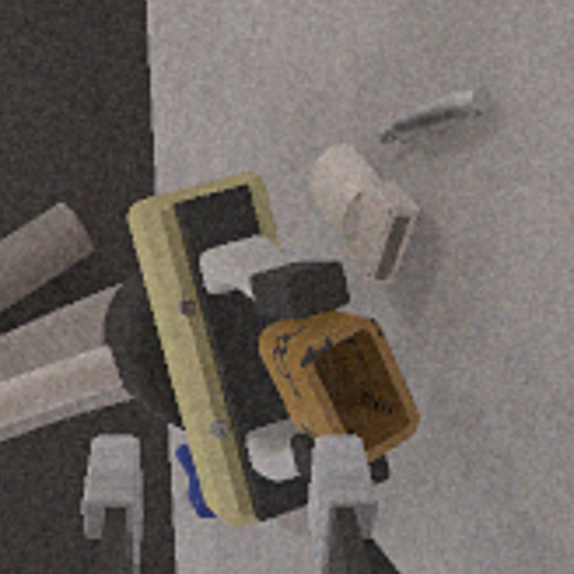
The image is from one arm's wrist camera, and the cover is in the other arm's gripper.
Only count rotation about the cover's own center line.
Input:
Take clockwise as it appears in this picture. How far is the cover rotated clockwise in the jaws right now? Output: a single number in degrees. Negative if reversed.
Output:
-13
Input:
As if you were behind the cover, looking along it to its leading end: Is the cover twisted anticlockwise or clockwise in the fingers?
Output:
clockwise
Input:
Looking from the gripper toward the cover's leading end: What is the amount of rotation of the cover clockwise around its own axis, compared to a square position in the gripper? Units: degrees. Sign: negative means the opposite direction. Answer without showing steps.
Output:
13
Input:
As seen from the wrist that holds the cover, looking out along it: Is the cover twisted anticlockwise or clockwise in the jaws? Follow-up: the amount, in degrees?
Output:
clockwise, 13°
